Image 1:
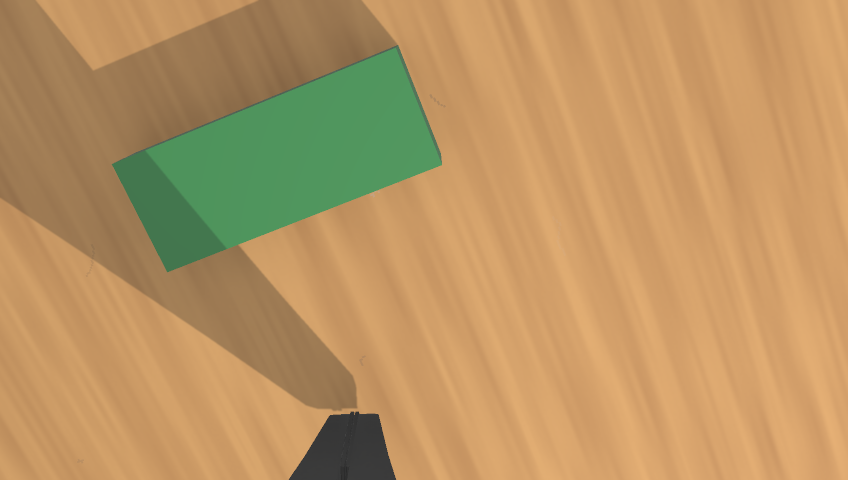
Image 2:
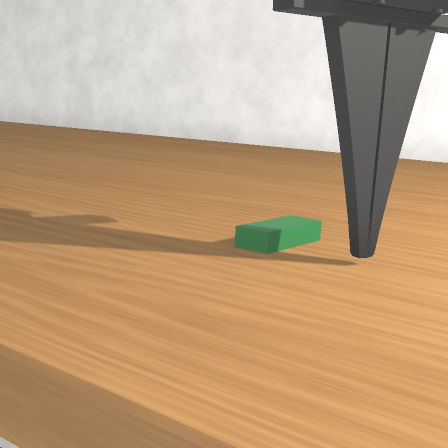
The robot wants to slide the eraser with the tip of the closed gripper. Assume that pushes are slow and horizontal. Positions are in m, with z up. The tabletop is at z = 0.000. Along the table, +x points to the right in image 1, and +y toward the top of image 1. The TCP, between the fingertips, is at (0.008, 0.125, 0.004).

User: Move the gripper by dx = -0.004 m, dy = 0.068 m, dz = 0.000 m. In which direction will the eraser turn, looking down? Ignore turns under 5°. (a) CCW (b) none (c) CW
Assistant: a
